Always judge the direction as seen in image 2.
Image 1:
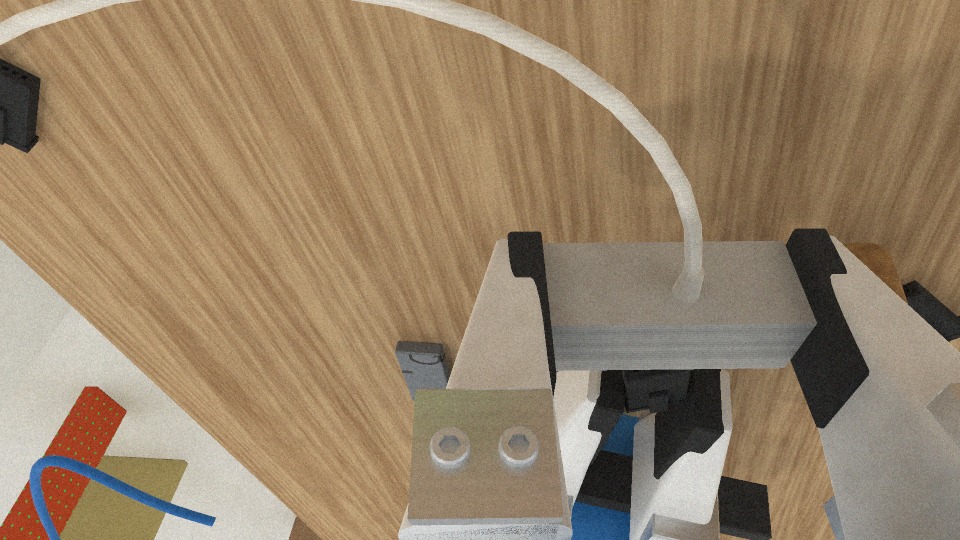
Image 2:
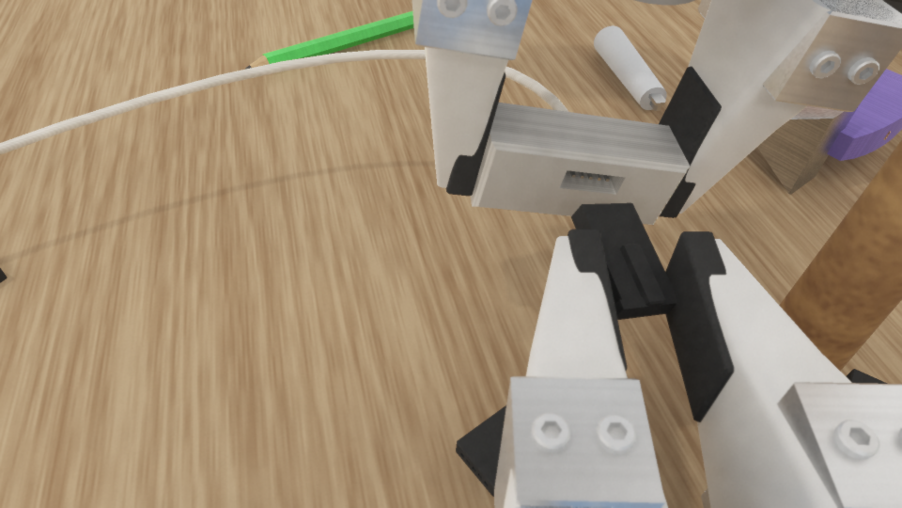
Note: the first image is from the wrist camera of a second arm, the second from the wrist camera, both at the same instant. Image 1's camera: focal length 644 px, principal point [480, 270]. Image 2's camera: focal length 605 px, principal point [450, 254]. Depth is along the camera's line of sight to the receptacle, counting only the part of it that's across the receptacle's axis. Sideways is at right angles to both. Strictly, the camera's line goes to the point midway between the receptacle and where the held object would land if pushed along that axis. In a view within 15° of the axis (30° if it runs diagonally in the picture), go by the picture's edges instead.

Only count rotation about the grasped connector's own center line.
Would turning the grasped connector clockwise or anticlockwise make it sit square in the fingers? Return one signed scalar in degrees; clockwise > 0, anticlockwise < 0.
-19

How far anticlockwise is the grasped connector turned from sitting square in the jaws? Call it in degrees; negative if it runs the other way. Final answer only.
-19
